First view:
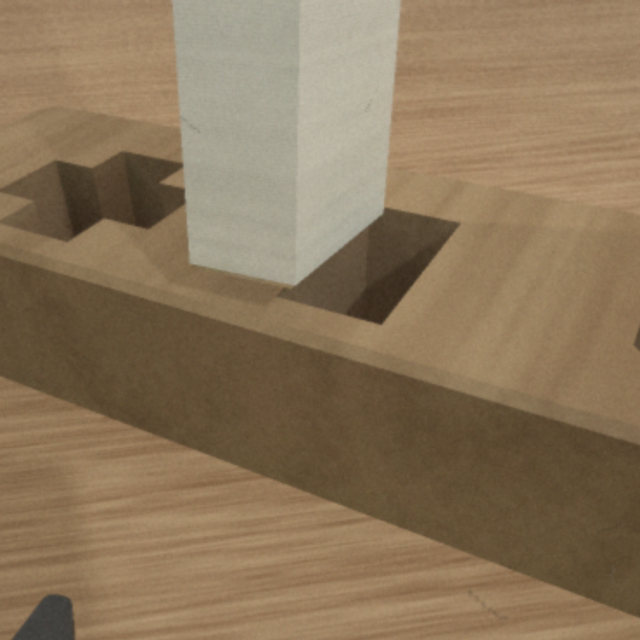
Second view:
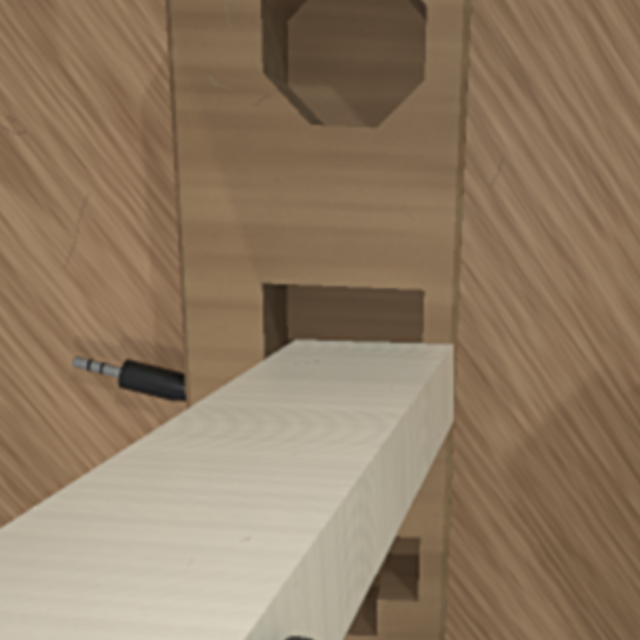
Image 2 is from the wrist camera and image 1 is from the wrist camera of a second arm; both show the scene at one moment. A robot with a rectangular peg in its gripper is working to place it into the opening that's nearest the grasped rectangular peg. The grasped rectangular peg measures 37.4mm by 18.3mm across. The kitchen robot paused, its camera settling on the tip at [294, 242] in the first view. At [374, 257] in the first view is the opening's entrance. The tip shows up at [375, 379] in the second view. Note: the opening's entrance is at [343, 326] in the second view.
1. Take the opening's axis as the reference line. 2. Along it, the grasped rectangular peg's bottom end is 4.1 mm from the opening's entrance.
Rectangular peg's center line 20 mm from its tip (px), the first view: [296, 120]
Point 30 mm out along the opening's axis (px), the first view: [384, 78]
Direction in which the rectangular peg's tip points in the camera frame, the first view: [-0.01, 0.83, 0.55]
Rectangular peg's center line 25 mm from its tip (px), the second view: [347, 409]
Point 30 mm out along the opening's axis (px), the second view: [322, 351]
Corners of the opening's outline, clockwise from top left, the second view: [262, 283], [424, 289], [422, 368], [264, 362]
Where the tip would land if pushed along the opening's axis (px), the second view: [377, 375]
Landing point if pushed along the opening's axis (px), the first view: [295, 264]

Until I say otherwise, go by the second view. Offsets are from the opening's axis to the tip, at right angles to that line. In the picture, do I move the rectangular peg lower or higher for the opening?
Move it higher in the picture.

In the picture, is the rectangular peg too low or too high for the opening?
It's too low in the picture.

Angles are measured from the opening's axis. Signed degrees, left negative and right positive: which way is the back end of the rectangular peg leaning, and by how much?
-8°

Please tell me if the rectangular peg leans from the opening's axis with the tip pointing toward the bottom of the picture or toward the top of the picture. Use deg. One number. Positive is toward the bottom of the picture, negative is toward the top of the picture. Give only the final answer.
-1

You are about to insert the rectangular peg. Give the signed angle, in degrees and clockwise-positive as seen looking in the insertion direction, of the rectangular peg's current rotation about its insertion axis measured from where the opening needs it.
-2°

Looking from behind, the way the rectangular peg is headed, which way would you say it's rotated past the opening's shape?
Counterclockwise.

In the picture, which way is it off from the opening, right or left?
right

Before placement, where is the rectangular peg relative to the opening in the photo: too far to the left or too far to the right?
It's too far to the right.
